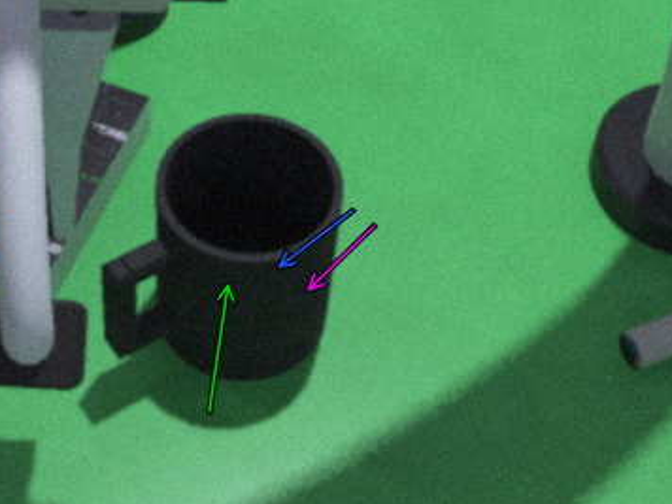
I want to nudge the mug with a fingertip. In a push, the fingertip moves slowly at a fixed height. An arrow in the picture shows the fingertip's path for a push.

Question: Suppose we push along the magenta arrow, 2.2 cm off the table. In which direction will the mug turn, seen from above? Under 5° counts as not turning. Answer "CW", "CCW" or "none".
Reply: CW
